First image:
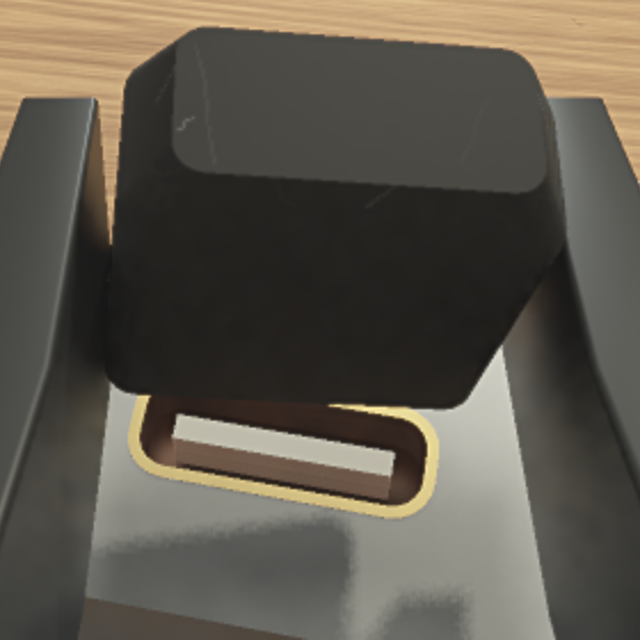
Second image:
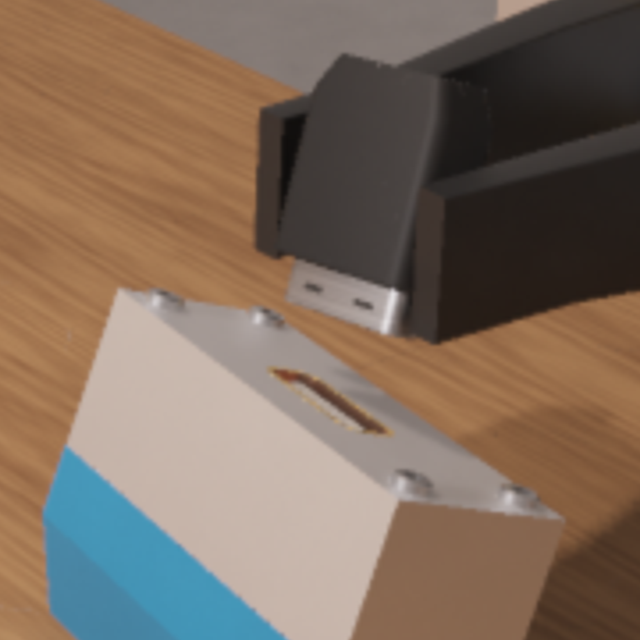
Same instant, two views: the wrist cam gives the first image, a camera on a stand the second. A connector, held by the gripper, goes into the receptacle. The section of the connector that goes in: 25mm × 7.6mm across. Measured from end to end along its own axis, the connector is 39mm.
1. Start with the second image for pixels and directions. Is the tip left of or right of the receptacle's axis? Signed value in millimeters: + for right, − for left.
-1
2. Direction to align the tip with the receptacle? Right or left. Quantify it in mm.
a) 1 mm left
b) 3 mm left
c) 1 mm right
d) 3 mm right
c
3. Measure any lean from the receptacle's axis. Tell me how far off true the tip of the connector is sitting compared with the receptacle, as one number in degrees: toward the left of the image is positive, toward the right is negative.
-5°
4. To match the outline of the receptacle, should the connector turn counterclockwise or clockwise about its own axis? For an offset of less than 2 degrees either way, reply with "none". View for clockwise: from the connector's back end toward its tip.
clockwise
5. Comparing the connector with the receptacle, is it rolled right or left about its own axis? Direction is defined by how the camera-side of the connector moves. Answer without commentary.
right
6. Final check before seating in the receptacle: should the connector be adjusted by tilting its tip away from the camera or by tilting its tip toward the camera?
It should be adjusted by tilting its tip 6° away from the camera.
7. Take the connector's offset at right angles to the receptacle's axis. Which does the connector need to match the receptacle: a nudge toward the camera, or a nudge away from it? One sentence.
It needs a nudge away from the camera.
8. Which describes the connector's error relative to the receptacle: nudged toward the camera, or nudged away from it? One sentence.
It's nudged toward the camera.
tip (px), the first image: (277, 359)
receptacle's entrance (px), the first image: (283, 441)
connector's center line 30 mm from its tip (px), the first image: (336, 180)
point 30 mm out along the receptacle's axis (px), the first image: (280, 287)
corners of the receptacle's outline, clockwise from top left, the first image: (154, 375), (431, 423), (419, 511), (132, 460)
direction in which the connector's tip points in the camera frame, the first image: [-0.13, 0.55, 0.83]
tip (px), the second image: (350, 319)
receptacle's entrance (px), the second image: (329, 401)
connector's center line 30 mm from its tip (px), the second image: (398, 128)
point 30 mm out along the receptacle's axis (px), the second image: (392, 218)
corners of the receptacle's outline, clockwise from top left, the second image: (266, 367), (309, 374), (394, 435), (349, 429)
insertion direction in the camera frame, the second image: [-0.33, 0.94, 0.11]
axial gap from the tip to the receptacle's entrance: 13 mm
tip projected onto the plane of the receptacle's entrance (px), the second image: (322, 401)
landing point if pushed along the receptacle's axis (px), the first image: (279, 422)
